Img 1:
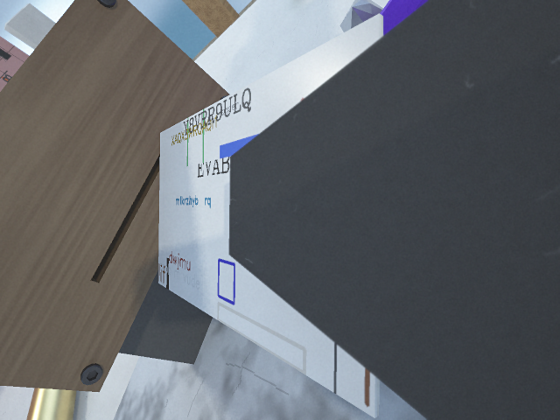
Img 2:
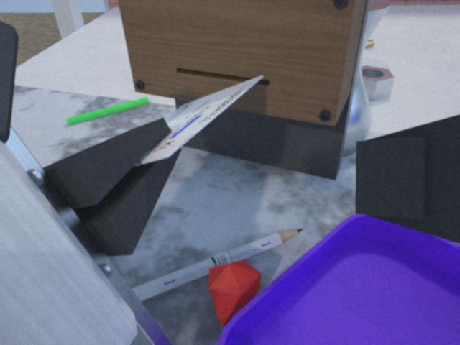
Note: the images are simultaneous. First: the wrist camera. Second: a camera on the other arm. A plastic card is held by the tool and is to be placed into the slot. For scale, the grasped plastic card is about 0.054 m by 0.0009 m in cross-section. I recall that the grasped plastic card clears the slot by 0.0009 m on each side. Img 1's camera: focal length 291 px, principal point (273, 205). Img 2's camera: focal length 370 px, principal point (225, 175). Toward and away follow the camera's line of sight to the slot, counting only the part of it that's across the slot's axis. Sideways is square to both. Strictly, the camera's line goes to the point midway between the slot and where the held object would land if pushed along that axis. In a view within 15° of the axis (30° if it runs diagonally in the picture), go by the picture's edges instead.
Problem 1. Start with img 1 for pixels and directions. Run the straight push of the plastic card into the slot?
Not yet. Swing the plastic card's back end 3 degrees farther from the camera, pivoting on its tip. Roll it 26 degrees clockwise, as seen from its back end. Shift the plastic card 6.4 mm closer to the camera. Then push it straight in.
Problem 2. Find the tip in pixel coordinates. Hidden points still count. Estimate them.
(160, 207)
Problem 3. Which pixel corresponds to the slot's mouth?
(135, 207)
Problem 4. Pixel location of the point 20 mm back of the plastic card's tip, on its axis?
(182, 208)
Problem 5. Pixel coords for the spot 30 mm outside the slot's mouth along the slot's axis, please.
(169, 208)
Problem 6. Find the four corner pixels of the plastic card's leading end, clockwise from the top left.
(159, 136), (162, 137), (160, 278), (158, 279)
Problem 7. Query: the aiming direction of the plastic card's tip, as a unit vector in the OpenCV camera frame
[-0.64, -0.01, 0.77]
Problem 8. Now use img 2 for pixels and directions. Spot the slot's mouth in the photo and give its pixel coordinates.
(220, 76)
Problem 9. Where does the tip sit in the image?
(220, 91)
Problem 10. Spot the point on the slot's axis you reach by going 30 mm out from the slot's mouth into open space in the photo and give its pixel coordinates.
(194, 97)
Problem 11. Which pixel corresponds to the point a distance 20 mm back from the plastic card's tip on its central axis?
(202, 105)
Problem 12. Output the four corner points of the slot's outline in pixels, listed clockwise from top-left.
(176, 67), (269, 80), (268, 85), (176, 72)
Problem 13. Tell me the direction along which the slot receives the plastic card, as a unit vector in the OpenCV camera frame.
[0.42, -0.54, 0.73]
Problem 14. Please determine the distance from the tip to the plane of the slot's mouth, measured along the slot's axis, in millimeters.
6.5
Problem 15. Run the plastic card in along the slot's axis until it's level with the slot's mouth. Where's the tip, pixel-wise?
(225, 87)
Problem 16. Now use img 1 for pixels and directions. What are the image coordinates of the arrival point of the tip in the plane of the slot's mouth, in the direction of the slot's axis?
(153, 207)
